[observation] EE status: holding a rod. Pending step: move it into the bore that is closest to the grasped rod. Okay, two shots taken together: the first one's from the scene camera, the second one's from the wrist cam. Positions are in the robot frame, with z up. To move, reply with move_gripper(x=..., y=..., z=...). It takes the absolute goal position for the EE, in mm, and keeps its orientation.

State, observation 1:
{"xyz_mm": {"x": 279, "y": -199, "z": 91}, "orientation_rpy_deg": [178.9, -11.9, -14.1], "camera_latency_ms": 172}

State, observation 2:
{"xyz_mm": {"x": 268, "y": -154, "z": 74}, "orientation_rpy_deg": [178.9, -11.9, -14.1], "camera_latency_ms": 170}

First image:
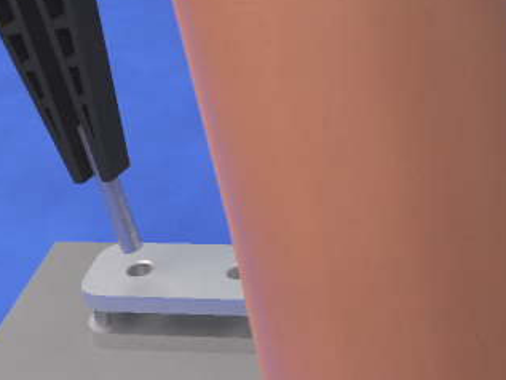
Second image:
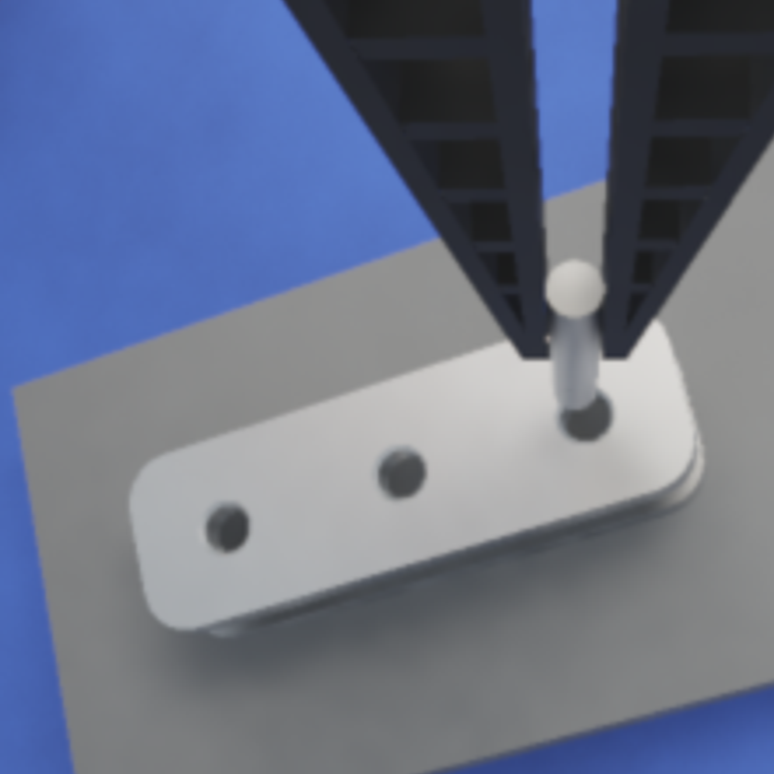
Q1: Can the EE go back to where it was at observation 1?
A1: move_gripper(x=279, y=-199, z=91)
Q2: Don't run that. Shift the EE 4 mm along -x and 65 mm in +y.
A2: move_gripper(x=264, y=-89, z=74)
